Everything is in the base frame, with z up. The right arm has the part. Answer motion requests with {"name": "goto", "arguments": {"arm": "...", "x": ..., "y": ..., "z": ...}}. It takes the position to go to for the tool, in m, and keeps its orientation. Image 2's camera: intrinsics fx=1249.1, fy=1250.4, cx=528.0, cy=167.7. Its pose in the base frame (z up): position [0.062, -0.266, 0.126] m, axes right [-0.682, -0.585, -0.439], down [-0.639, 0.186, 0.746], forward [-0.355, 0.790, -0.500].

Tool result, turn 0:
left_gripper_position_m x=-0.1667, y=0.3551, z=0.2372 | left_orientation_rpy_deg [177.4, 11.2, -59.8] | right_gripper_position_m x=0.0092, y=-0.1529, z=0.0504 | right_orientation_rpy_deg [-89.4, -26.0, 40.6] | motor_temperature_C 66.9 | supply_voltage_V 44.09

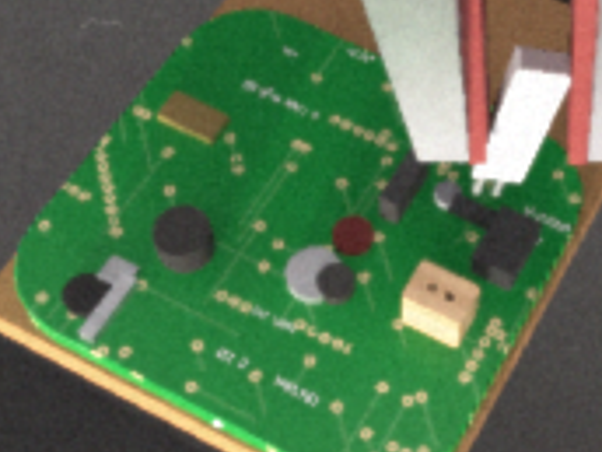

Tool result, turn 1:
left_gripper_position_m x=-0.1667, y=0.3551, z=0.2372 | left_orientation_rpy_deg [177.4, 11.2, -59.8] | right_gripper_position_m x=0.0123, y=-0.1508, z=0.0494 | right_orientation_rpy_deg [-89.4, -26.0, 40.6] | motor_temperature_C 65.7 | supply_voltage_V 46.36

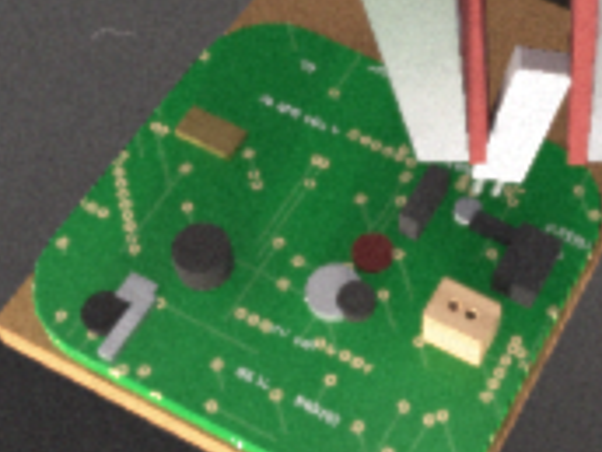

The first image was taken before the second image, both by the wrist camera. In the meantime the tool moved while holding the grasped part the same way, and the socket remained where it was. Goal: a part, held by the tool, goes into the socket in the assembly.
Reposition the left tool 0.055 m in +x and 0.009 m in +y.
{"name": "goto", "arguments": {"arm": "left", "x": -0.1117, "y": 0.3641, "z": 0.2372}}
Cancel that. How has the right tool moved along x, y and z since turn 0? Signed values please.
x=0.0031, y=0.0021, z=-0.0010
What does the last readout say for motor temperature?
65.7 C
